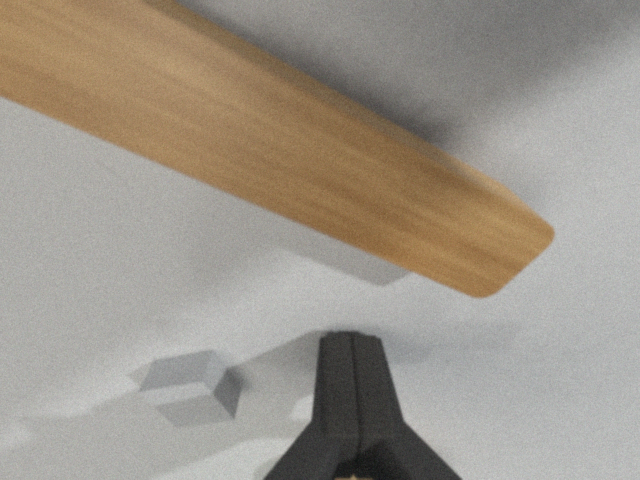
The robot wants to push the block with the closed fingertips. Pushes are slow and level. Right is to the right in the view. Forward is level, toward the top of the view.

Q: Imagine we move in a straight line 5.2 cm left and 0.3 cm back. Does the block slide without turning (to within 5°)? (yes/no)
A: no
